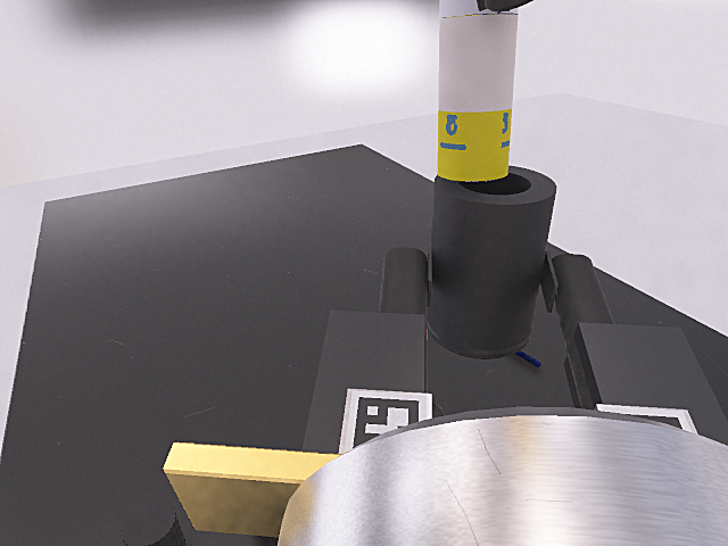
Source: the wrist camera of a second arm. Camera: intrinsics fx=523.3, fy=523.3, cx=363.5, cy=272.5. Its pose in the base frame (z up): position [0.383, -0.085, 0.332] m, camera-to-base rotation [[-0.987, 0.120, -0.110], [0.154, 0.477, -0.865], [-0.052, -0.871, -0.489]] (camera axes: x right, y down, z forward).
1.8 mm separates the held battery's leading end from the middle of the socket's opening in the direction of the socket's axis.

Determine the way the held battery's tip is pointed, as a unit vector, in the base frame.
[0.03, 0.12, -0.99]
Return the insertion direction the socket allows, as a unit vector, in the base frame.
[0.04, -0.01, -1.00]
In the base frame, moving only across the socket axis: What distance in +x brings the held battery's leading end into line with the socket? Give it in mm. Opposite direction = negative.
-5.7
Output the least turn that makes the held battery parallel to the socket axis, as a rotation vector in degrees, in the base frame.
[-7, 0, 0]
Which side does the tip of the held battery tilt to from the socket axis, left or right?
Right
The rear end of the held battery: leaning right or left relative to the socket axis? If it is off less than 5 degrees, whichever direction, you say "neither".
neither
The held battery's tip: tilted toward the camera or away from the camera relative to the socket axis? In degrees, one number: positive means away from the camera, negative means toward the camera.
-6
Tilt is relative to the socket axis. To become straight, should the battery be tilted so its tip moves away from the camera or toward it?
It should be tilted so its tip moves away from the camera.
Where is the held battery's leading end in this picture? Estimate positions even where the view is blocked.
(472, 174)
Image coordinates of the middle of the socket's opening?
(494, 182)
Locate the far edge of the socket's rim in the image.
(494, 170)
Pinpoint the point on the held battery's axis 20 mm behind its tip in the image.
(475, 95)
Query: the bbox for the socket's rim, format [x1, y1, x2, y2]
[458, 170, 531, 195]
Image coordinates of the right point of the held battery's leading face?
(507, 175)
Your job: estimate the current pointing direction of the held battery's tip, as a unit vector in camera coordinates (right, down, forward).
[0.04, 0.92, 0.38]
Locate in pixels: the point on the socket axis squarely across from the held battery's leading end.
(495, 175)
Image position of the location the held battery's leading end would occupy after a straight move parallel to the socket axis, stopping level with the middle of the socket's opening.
(471, 181)
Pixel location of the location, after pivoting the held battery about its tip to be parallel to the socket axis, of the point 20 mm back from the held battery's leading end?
(479, 96)
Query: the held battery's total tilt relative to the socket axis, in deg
7
